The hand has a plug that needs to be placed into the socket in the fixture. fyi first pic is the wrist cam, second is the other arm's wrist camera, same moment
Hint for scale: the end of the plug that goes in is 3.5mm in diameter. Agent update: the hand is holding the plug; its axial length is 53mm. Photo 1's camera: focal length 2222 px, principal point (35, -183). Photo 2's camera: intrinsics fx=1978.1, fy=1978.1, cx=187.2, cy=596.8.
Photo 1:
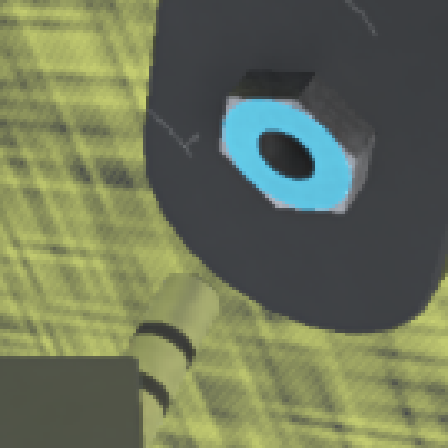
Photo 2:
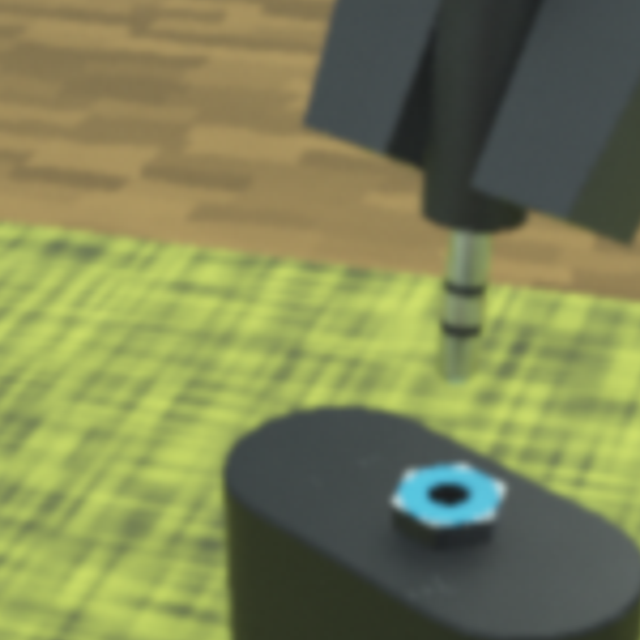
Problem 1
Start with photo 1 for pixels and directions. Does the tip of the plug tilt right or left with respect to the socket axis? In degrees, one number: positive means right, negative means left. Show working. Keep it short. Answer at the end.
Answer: Tip at (194, 288)
10 mm back along its center line: (123, 423)
If it were straight, that would be at (104, 414)
The difference has a component of 21.2 px right
At about 18.89 px/mm, that's 21.2 / 18.89 = 1.1 mm
Its tail end leans asin(1.1 / 10) = 6° that way, so its tip points left
Answer: -6
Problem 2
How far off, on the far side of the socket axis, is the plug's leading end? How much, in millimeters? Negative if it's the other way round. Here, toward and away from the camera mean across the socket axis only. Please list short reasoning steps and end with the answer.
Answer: Photo 1: tip at (194, 288), socket at (286, 154)
Photo 2: tip at (455, 376), socket at (449, 494)
Let g be the gap along the axis, d the offset away from photo 1's camera, and s the offset to the right in photo 1
s ≈ 0.2 mm
In photo 1 it looks 9.2 mm out along the axis: 0.79 g + 0.61 d = 9.2
In photo 2 it looks 9.7 mm out along the axis: 0.84 g - 0.47 d + 0.28 s = 9.7
Solving: g = 11.6 mm, d = 0.1 mm
Answer: 0.1
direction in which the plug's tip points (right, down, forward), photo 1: [0.43, -0.58, 0.69]
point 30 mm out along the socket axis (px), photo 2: (458, 167)
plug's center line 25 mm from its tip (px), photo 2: (489, 75)
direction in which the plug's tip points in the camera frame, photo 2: [-0.03, 0.85, 0.52]
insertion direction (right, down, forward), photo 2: [0.05, 0.81, 0.59]
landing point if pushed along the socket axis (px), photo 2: (451, 494)
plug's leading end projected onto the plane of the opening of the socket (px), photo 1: (288, 157)
